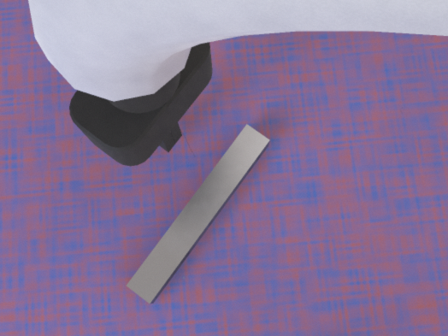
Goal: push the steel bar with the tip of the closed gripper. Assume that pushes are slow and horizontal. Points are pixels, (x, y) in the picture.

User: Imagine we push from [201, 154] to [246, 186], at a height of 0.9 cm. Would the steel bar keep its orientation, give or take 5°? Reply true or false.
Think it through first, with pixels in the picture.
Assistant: In the picture, it goes mostly right.
The center of mass is at [200, 212].
The push's line passes above the center of mass.
Pushing right, above the center of mass, turns it clockwise.
Answer: false
